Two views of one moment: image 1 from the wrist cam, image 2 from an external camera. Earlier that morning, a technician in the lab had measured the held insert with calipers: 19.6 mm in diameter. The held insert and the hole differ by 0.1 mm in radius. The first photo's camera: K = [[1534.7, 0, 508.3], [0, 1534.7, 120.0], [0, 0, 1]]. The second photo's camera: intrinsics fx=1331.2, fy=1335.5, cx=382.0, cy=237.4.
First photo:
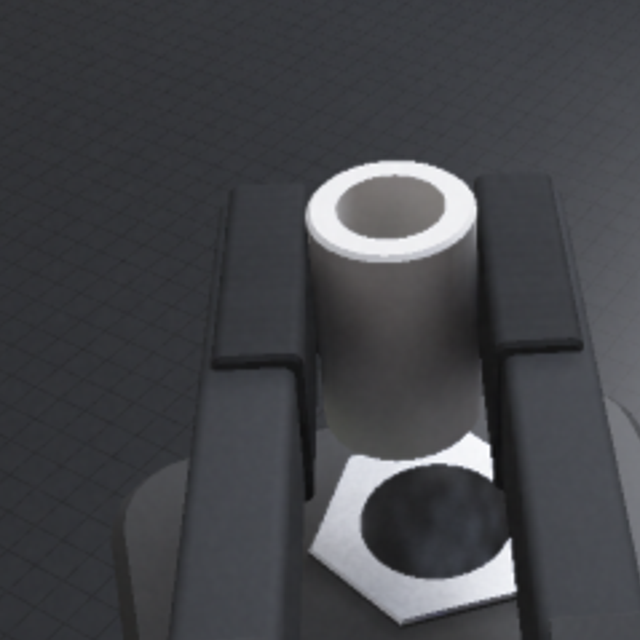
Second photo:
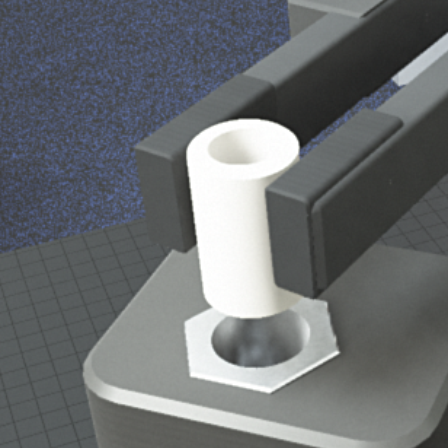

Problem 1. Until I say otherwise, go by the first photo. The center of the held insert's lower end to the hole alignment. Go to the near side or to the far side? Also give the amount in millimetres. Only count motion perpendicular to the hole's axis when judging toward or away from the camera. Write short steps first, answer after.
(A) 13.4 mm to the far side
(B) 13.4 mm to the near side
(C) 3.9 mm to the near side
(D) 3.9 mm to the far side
The first photo: tip at (403, 404), hole at (436, 519)
The second photo: tip at (256, 285), hole at (260, 335)
Let g be the gap along the axis, d the offset away from the first photo's camera, and s the offset to the right in the first photo
s ≈ -3.8 mm
In the first photo it looks 14.1 mm out along the axis: 0.68 g + 0.73 d + 0.01 s = 14.1
In the second photo it looks 9.6 mm out along the axis: 0.78 g - 0.47 d + 0.41 s = 9.6
Solving: g = 16.6 mm, d = 3.9 mm
Answer: C
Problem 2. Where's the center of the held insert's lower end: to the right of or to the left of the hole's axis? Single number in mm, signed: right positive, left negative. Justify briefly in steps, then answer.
Tip at (403, 404), hole at (436, 519)
Gap along the axis ≈ 16.5 mm
Pushed straight in, it lands at (407, 498)
Its miss has a component of 29.0 px left
Scale that way ≈ 7.68 px/mm
Offset = 29.0 / 7.68 = 3.8 mm
Answer: -3.8
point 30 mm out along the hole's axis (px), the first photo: (432, 341)
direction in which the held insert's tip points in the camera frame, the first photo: [0.01, 0.84, 0.54]
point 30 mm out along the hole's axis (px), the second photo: (246, 210)
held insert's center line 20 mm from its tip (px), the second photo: (247, 197)
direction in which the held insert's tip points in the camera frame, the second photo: [0.02, 0.82, 0.58]
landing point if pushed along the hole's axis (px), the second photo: (263, 352)
